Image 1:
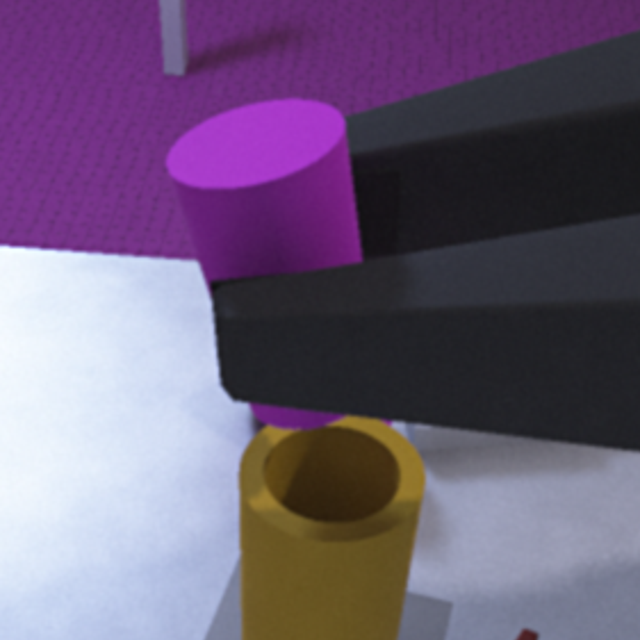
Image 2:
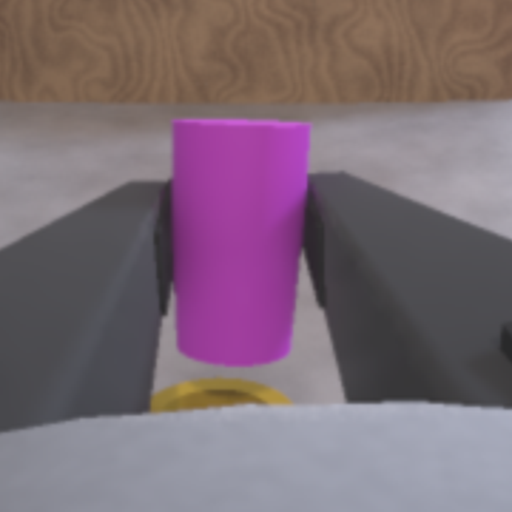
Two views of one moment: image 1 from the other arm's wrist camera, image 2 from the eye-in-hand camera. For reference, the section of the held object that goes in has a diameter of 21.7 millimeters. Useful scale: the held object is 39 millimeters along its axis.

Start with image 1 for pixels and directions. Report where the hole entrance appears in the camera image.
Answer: (332, 472)
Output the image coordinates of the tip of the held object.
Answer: (310, 388)
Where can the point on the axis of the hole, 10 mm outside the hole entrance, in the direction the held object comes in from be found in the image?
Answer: (335, 425)
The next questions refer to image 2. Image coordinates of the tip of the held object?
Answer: (233, 346)
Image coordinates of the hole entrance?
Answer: (214, 424)
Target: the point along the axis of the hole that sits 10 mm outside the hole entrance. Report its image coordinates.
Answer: (210, 378)
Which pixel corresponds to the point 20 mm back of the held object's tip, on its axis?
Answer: (237, 233)
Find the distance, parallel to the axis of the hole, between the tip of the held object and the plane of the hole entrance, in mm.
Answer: 14.2 mm
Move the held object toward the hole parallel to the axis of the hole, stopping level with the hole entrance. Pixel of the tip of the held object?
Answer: (237, 411)
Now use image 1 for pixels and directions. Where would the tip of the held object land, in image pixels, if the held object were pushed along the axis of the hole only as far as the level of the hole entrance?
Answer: (306, 455)
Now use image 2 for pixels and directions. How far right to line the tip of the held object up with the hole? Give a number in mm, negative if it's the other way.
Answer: -4.2
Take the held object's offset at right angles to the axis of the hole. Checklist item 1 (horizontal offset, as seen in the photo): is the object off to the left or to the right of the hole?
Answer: Right
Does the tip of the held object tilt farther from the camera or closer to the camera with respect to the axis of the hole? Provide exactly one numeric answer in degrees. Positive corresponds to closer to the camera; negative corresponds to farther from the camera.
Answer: 12
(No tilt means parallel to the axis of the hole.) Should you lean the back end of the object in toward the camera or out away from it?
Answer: toward
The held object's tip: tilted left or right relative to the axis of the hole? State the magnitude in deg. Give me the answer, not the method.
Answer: 5° left
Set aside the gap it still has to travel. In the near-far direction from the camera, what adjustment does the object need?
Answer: Move it nearer the camera.
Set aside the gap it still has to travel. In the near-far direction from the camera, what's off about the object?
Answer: It's too far from the camera.
